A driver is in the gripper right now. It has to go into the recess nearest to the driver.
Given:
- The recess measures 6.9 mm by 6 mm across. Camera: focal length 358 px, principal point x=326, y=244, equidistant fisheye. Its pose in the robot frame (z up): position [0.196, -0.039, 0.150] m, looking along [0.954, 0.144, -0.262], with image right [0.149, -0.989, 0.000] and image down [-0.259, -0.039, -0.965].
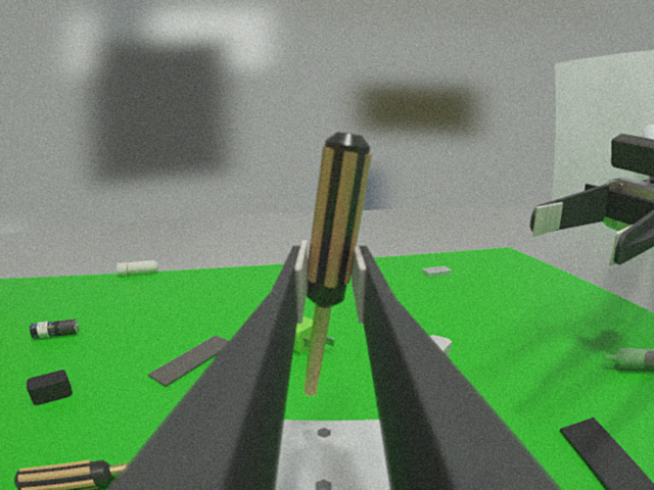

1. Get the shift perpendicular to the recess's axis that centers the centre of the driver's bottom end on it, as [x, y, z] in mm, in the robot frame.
[-1.9, -5.9, 0.0]

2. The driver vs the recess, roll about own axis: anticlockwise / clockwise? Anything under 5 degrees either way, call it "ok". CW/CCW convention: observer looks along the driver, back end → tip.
ok

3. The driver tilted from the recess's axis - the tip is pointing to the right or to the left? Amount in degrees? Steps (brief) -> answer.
Tip at x=310, y=391
50 mm back along its center line: x=326, y=284
If it were straight, that would be at x=307, y=278
The difference has a component of 19.3 px to the right
At about 2.93 px/mm, that's 19.3 / 2.93 = 6.6 mm
Its back end leans asin(6.6 / 50) = 8° that way, so its tip points to the left
Answer: 8 degrees left

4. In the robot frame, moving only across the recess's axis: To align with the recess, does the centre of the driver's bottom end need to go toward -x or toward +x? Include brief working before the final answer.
Move to the right ≈ 5.5 mm, along [0.18, -0.98, 0.00]
Move away from the viewer ≈ -2.9 mm, along [0.98, 0.18, 0.00]
x: 5.5 × 0.18 + -2.9 × 0.98 = -1.9 mm
Answer: -x

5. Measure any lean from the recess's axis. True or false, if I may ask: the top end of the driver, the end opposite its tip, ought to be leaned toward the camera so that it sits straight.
False

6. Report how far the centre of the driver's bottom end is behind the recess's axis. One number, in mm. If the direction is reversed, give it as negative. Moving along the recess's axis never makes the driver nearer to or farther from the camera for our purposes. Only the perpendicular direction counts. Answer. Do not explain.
2.9

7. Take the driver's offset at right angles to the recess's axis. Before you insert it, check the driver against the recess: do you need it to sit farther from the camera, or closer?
Closer

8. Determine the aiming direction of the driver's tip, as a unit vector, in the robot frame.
[0.07, 0.15, -0.99]
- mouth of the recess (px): x=324, y=432
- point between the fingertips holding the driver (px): x=329, y=262
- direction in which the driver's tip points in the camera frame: [-0.14, 0.93, 0.35]
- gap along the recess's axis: 21.4 mm
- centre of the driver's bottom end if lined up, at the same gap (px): x=323, y=396
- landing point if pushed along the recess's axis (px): x=311, y=428
